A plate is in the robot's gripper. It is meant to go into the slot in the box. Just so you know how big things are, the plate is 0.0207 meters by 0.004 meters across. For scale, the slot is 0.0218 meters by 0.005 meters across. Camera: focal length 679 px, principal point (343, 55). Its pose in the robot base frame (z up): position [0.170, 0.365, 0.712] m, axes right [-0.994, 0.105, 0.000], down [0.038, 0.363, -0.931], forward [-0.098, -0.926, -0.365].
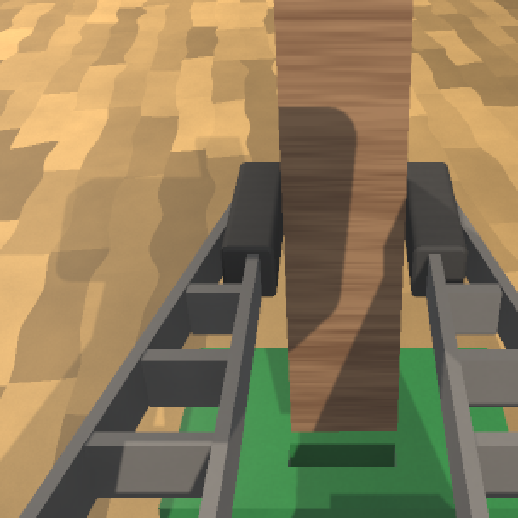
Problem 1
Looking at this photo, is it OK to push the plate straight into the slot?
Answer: Yes. It's lined up and straight, so push it straight in.
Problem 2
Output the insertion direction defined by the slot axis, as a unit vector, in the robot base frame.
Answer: [0.00, 0.00, -1.00]
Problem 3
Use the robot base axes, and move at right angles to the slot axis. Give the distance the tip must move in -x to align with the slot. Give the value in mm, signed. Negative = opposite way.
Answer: 0
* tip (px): (344, 423)
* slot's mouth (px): (342, 455)
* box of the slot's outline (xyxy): [287, 443, 396, 466]
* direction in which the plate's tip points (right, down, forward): [0.00, 0.93, 0.37]
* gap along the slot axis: 9 mm
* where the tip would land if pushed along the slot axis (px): (344, 454)
